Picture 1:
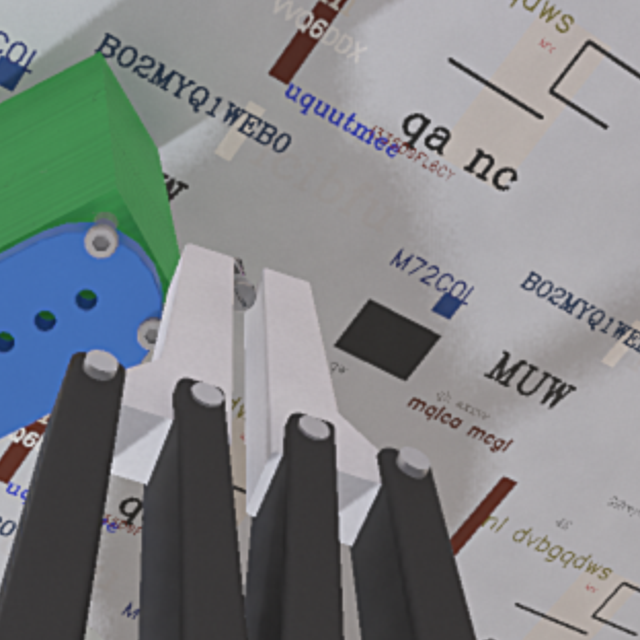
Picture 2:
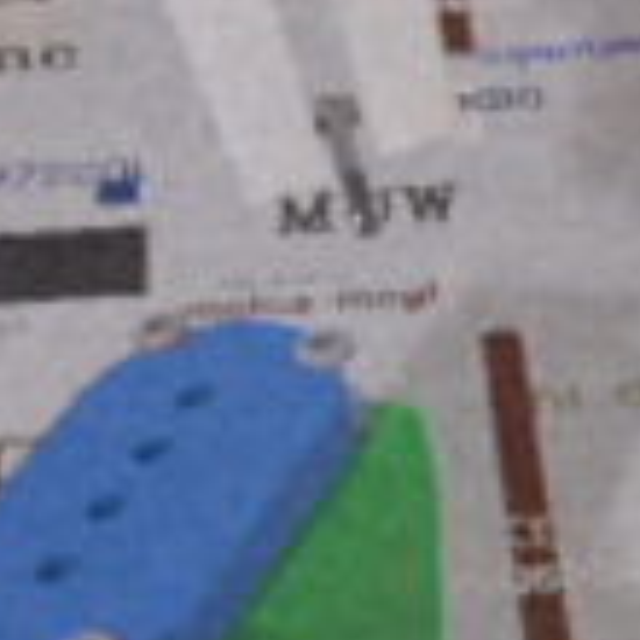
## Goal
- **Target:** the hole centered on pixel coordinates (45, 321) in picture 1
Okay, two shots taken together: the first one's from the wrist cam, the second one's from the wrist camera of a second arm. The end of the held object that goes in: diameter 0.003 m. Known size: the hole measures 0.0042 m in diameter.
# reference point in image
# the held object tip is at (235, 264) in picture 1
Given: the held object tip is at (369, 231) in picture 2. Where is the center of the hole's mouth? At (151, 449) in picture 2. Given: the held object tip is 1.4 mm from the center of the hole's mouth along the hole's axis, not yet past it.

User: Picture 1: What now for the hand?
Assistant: Shift the held object 0.036 m left and 0.015 m to the far side. Then guide it straight in.
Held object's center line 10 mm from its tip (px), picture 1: (238, 283)
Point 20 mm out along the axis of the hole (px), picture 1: (31, 366)
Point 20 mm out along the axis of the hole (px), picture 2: (89, 294)
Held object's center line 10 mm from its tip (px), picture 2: (346, 157)
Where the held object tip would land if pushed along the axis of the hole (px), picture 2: (372, 241)
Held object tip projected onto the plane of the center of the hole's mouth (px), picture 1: (235, 262)
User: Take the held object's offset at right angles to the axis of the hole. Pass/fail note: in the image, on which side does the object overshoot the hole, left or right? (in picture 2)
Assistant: Right
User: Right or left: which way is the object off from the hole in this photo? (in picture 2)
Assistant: It's off to the right.
